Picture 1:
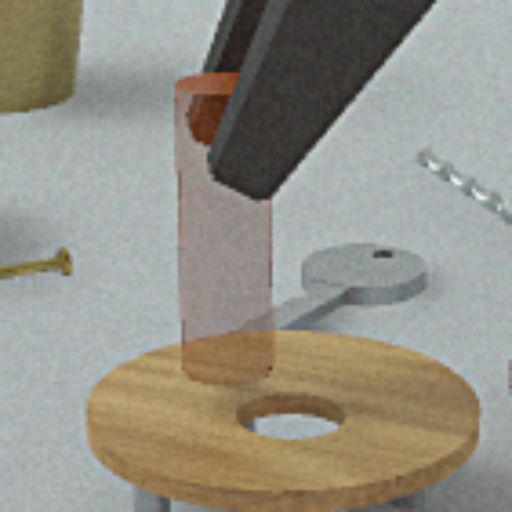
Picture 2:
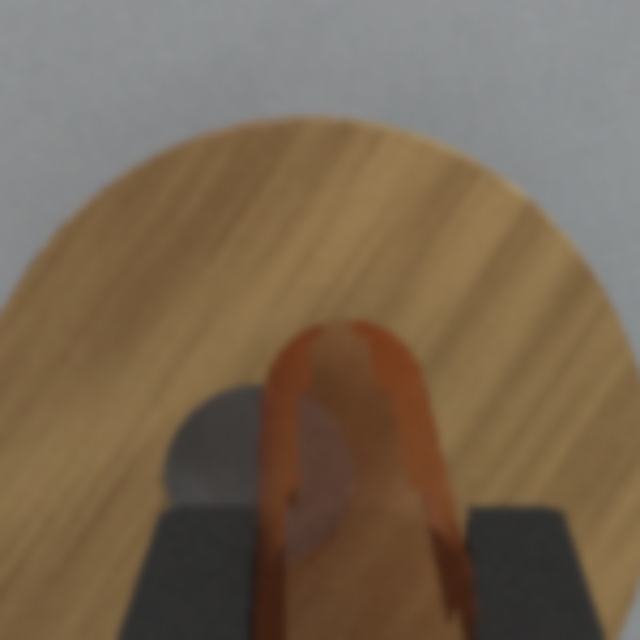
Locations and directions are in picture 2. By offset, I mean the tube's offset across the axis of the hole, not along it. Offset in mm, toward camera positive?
8.0 mm
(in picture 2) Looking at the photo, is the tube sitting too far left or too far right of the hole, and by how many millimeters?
Too far right, 5.9 mm
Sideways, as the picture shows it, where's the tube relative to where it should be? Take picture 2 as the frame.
Too far right
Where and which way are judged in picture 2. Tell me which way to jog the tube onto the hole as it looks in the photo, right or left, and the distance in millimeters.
Left, 5.9 millimeters
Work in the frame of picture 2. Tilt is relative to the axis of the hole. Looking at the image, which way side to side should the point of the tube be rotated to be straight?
Right
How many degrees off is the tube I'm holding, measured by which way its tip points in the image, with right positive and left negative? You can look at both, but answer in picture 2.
-2°
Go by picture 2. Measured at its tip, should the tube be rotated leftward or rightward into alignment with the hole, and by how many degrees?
Rightward, 2°
